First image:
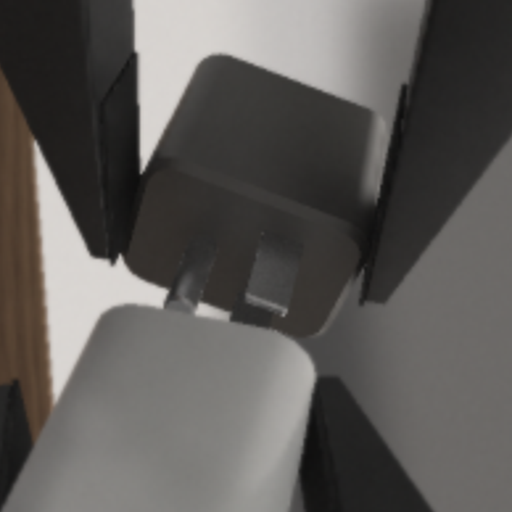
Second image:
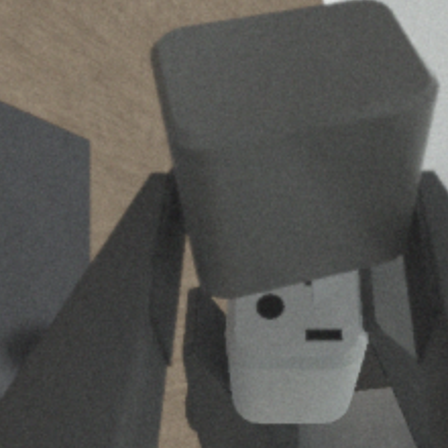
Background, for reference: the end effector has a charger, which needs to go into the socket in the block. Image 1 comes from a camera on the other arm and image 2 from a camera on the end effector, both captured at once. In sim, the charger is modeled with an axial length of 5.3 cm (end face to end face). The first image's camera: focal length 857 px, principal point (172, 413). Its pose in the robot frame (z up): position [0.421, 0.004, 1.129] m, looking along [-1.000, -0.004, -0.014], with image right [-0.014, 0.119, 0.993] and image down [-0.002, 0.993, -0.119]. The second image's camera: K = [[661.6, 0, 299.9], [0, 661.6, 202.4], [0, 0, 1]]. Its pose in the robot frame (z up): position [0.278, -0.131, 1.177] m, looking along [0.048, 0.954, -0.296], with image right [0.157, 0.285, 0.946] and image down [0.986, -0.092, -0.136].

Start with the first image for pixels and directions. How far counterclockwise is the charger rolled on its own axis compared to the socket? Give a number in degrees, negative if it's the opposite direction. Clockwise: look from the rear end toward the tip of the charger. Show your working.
Across its tip, its midline runs from (163, 305) to (270, 345)
Matched to the socket, that would run from (161, 315) to (273, 334)
So it's rolled about 15° counterclockwise
Answer: 15
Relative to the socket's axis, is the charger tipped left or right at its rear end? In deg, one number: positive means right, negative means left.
-2
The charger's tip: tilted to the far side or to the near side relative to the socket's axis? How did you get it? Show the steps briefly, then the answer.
Tip at (216, 325)
50 mm back along its center line: (274, 148)
If it were straight, that would be at (286, 136)
The difference has a component of 14.7 px to the far side
At about 4.88 px/mm, that's 14.7 / 4.88 = 3.0 mm
Its rear end leans asin(3.0 / 50) = 3° that way, so its tip points to the near side
Answer: Near side
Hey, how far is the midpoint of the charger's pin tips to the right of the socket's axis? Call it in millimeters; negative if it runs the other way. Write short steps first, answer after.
Tip at (216, 325), socket at (207, 376)
Gap along the axis ≈ 10.7 mm
Pushed straight in, it lands at (197, 378)
Its miss has a component of 8.7 px left
Scale that way ≈ 7.4 px/mm
Offset = 8.7 / 7.4 = 1.2 mm
Answer: -1.2
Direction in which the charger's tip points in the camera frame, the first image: [-0.24, 0.71, -0.66]
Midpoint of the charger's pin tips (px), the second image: (293, 277)
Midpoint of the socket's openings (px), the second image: (298, 306)
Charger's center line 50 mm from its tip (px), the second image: (291, 79)
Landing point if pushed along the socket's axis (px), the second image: (291, 302)
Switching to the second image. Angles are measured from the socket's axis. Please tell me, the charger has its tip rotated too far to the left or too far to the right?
Too far to the right.
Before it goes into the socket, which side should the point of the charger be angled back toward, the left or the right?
It should be angled back toward the left.
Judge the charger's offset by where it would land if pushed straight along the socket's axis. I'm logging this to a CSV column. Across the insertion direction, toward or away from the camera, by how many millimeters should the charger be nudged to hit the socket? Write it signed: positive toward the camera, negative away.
0.8
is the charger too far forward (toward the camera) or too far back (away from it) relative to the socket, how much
too far back, 0.8 mm
